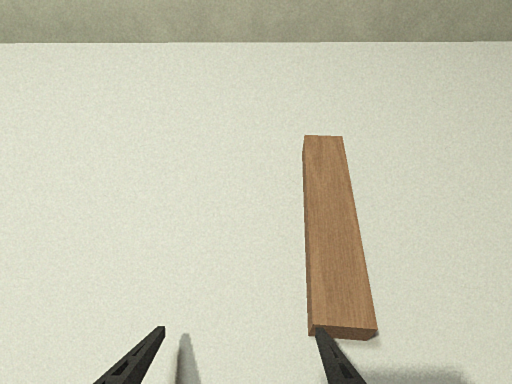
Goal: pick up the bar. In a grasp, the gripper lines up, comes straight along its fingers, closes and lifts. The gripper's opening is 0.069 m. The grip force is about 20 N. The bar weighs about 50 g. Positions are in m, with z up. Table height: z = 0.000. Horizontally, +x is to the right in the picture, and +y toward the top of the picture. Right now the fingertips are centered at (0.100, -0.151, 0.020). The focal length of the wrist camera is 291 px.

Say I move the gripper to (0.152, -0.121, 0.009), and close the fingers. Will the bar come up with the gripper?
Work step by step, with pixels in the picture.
Open fingertips: (273, 279) and (397, 279)
Their height above the table: 0.009 m
Way in: clear.
The fingers overlap it by 0.017 m from their tips.
Width at the pads: 0.030 m
Once gripped, the pads press on it head-on.
Weight: about 50 g
Center of mass: (328, 215)
The pads can hold that.
Answer: Yes

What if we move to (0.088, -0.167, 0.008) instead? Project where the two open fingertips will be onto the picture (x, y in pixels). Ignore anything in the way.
(137, 376) and (288, 378)

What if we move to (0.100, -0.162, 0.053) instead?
(136, 334) and (332, 336)
